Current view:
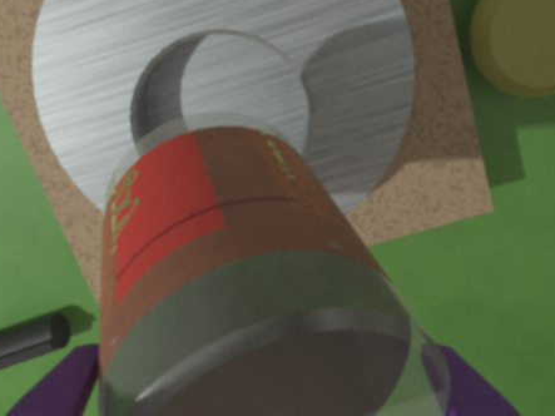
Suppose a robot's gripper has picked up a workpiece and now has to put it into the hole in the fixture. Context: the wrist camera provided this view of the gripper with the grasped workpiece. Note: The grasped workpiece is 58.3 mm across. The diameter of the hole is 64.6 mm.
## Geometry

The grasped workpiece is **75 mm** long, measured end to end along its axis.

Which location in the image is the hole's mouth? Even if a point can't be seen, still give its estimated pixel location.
(223, 122)
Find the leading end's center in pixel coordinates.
(209, 203)
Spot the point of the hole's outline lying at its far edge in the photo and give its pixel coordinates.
(204, 200)
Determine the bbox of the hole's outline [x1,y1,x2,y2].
[135, 35, 310, 202]
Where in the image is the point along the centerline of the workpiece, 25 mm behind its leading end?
(227, 259)
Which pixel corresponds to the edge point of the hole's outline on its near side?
(243, 37)
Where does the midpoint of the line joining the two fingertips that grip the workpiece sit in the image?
(263, 351)
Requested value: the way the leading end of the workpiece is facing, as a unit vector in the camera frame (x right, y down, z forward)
[-0.26, -0.39, 0.88]
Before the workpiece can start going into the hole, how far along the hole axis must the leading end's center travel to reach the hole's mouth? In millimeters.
47.2 mm
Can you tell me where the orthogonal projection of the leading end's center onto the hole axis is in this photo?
(210, 171)
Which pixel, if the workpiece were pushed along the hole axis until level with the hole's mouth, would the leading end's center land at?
(222, 147)
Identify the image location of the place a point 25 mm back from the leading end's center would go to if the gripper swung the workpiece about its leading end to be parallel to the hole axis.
(199, 249)
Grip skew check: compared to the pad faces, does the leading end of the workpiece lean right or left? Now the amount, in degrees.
15.2 degrees left
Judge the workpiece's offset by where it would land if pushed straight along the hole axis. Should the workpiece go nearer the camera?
Yes
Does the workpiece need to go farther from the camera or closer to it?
Closer to the camera, by 9.3 mm.
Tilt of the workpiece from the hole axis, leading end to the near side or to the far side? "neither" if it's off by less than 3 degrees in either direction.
Near side
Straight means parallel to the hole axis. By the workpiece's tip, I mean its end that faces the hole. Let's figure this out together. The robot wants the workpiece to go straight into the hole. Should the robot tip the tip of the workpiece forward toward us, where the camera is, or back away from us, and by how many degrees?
Back away from us, 3.9 degrees.
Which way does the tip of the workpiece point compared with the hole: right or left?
Left
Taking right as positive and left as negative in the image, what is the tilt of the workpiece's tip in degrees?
-16.7°
